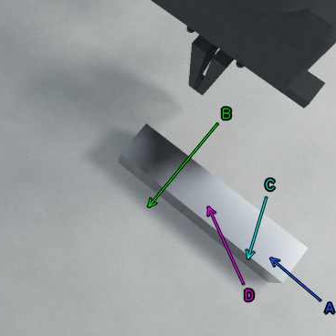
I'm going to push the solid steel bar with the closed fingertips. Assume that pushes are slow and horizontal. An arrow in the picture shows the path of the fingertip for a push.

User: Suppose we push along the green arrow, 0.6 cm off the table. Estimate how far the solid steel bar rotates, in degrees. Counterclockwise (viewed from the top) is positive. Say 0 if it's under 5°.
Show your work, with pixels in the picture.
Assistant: The push goes from [217, 123] to [148, 206].
In the picture, it goes mostly down.
The center of mass is at [206, 202].
The push's line passes left of the center of mass.
Pushing down, left of the center of mass, turns it counterclockwise.
Answer: 36
